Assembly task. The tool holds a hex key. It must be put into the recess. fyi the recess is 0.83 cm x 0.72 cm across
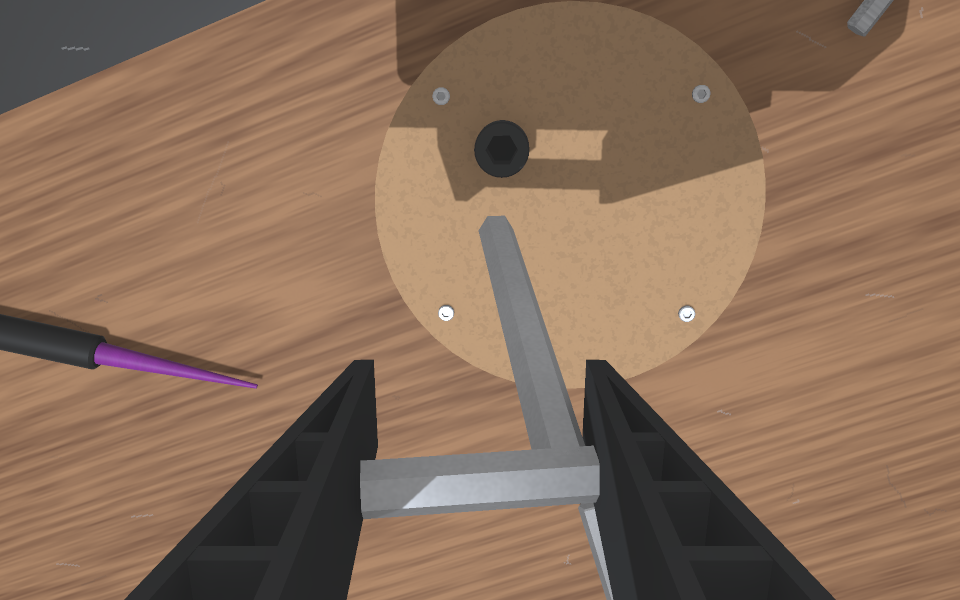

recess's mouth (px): (501, 150)
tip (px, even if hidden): (495, 228)
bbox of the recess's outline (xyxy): [486, 135, 517, 164]
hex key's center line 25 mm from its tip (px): (510, 282)
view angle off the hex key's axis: 26°
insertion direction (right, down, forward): [0.05, -0.27, 0.96]
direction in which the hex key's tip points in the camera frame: [-0.11, -0.50, 0.86]
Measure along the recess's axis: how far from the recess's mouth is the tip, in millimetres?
Hard to tell from nearly end-on: roughly 8 to 29 mm. A look from the side would help.
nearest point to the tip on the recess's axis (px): (499, 160)
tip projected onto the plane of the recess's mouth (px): (498, 210)
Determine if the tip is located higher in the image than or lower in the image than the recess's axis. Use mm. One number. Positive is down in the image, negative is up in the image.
+15.4
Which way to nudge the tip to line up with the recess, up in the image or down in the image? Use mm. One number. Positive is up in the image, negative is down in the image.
+15.4
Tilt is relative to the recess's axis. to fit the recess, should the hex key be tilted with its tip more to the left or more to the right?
right
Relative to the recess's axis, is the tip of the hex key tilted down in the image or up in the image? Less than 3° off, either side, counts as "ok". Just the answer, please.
up
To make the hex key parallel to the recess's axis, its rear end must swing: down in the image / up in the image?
up
